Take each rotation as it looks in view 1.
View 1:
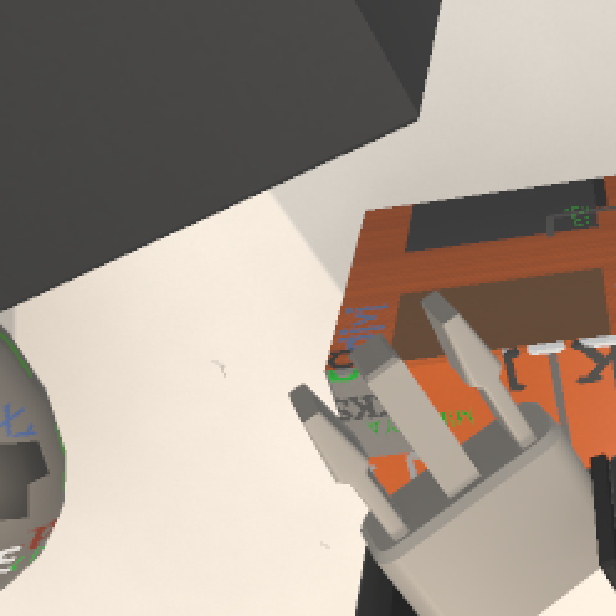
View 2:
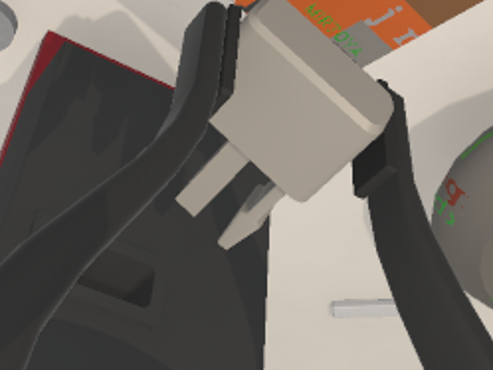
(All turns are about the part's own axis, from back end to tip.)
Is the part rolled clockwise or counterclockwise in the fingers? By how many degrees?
26 degrees counterclockwise
